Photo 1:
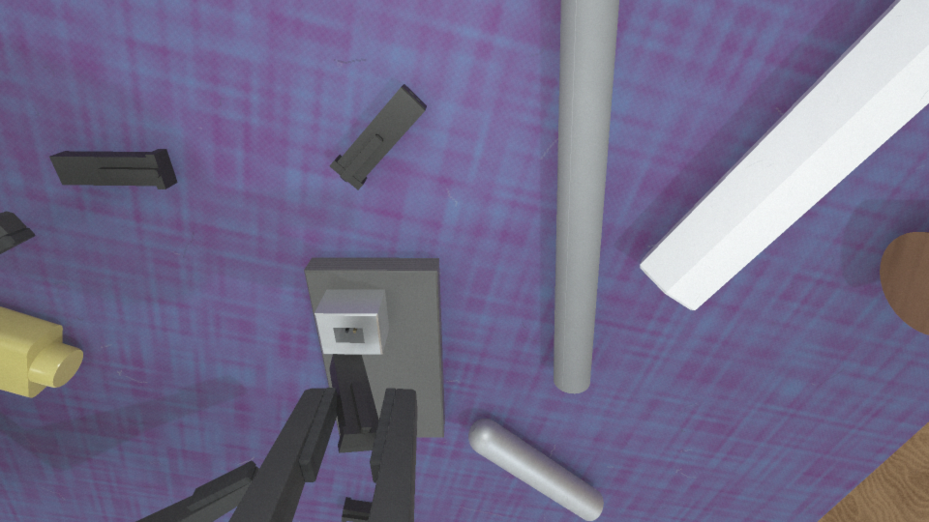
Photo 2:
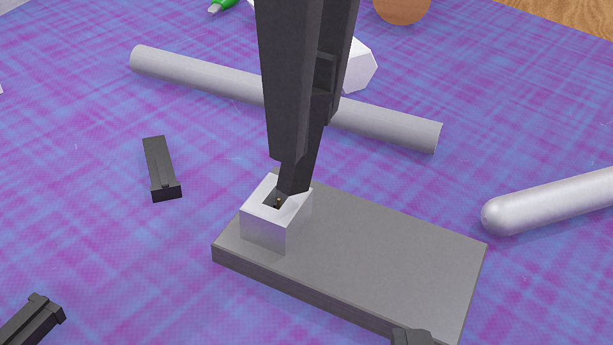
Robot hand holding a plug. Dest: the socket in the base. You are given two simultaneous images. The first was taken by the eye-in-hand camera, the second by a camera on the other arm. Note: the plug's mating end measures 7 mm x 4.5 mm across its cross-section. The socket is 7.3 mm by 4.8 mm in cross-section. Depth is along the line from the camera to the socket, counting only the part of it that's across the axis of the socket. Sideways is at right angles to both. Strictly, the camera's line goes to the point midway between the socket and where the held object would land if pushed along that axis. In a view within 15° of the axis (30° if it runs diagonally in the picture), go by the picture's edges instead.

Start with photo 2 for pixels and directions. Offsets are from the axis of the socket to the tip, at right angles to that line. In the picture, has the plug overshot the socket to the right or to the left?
It has overshot to the right.

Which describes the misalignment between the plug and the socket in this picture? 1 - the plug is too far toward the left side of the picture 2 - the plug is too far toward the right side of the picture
2

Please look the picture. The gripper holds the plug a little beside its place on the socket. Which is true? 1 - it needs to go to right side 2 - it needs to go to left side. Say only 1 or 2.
2

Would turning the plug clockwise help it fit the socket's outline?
No.

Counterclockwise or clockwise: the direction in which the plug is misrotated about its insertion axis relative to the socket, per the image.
clockwise

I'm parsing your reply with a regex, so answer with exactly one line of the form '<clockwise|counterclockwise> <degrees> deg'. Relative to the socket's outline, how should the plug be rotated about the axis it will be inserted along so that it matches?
counterclockwise 19 deg

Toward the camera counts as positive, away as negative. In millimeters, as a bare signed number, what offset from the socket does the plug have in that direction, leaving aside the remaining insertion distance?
2.1

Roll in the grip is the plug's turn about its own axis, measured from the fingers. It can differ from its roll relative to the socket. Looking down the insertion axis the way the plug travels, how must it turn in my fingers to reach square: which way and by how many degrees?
Counterclockwise, 19 degrees

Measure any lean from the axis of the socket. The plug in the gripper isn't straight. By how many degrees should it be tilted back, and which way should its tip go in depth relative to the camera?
20°, tip away from the camera

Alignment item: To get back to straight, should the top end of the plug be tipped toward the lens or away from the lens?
The top end should be tipped 20° toward the lens.

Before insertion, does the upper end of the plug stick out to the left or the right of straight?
right
